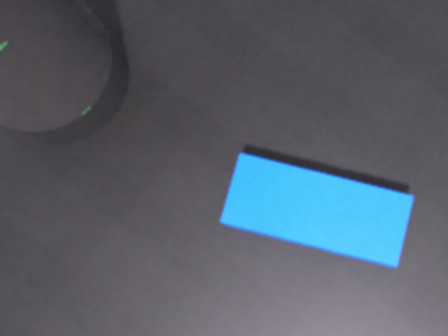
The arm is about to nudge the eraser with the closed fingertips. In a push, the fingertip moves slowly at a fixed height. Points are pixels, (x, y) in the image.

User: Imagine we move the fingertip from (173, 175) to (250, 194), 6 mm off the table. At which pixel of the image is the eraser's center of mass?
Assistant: (317, 211)

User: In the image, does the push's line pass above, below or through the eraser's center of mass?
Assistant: Through it

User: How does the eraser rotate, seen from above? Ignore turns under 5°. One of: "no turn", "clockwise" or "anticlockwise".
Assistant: no turn
